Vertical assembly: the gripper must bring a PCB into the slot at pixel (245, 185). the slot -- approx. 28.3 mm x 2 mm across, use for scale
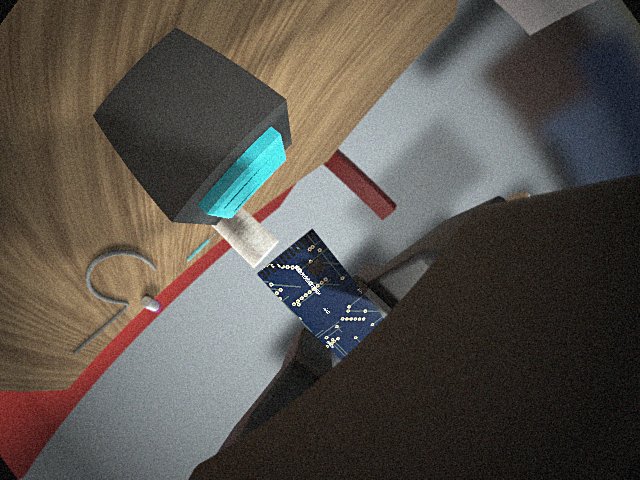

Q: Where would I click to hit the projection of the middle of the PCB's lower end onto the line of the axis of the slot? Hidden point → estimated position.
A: [299, 235]

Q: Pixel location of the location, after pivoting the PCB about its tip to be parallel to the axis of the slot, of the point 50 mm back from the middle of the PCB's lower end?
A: [374, 330]

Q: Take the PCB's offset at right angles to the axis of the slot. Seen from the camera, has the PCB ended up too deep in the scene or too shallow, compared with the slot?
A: Too shallow

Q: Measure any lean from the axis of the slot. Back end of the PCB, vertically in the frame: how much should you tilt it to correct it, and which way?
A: 8°, up

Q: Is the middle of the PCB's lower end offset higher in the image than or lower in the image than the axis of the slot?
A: Lower

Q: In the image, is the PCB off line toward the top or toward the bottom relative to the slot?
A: Toward the bottom

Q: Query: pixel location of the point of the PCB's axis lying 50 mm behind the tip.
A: [357, 334]

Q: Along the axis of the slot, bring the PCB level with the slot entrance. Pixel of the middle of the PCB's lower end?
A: [224, 194]

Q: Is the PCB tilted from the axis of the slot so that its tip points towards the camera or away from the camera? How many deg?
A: Towards, 9°

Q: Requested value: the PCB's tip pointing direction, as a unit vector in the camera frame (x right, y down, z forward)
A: [-0.61, -0.76, -0.21]

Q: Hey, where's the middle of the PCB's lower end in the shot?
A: [284, 251]
